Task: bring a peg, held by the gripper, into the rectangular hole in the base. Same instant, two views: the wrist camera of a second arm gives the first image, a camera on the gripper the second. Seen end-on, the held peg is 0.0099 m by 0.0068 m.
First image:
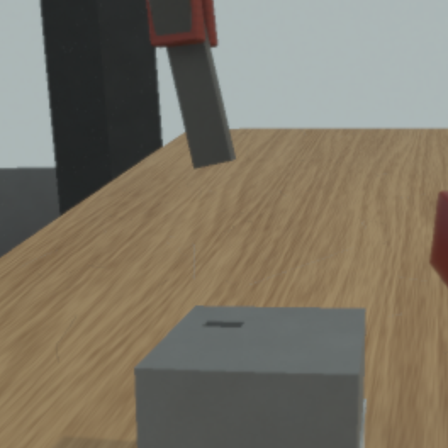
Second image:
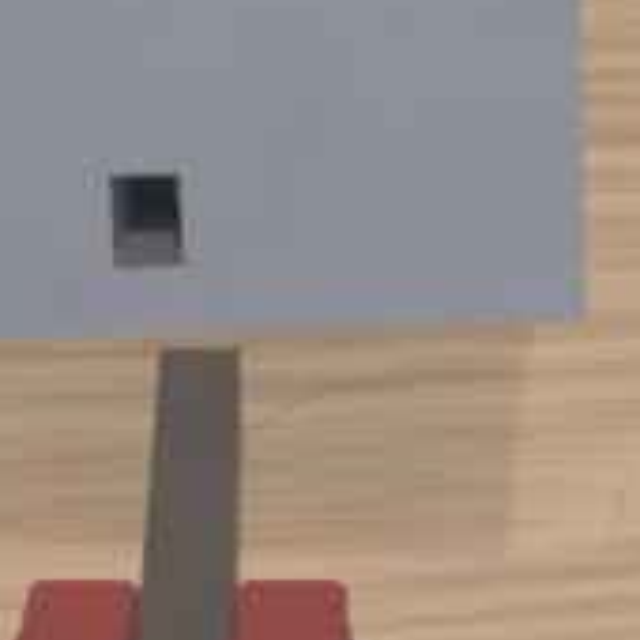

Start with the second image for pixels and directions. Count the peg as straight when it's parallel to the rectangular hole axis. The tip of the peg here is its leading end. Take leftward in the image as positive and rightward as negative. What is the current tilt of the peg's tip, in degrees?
3°
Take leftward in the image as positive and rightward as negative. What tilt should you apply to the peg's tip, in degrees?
-3°
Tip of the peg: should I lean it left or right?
Right.
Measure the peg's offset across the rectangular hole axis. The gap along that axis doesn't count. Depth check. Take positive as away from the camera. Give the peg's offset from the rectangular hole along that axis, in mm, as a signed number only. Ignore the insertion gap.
-2
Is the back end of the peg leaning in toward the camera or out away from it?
away
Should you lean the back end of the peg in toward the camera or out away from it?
toward
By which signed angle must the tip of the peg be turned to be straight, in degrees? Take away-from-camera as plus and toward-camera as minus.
+11°
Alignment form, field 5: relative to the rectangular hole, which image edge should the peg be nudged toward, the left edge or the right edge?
Left edge
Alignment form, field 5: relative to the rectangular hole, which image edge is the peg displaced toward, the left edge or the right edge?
Right edge
